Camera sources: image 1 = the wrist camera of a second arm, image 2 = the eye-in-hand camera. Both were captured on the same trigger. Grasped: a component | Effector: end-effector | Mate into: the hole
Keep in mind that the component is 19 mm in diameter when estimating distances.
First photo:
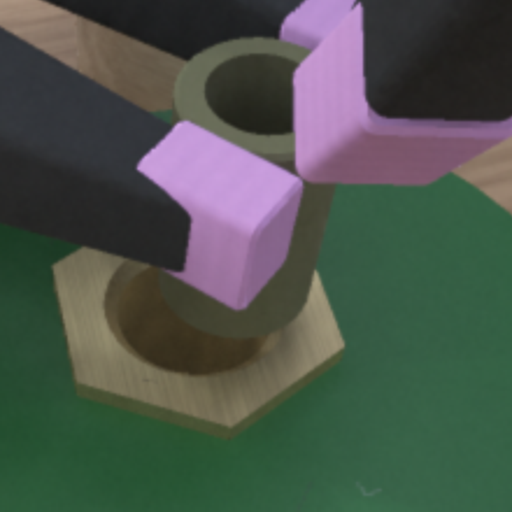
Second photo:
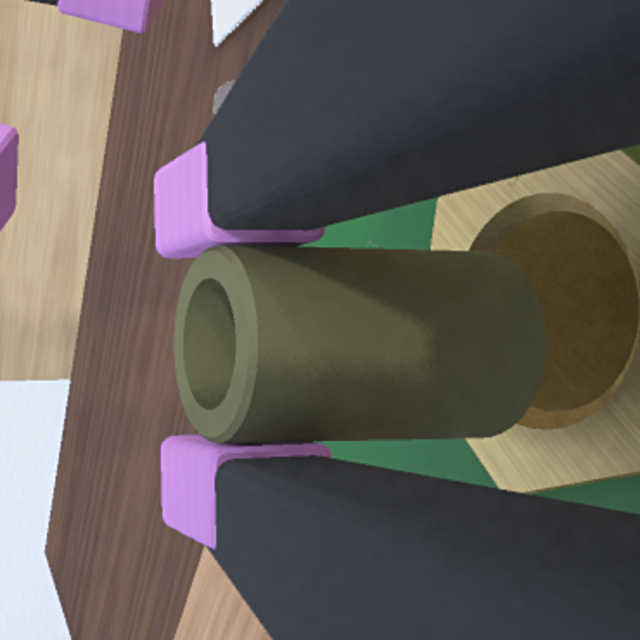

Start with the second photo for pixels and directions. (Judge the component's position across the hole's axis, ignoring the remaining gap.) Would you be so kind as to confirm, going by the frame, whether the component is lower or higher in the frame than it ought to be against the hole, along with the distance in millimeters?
Lower, 3 mm

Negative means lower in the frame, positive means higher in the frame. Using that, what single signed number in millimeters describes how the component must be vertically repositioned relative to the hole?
+3 mm

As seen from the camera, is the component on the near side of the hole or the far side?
far

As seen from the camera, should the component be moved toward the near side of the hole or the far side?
near

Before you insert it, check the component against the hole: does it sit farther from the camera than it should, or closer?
Farther
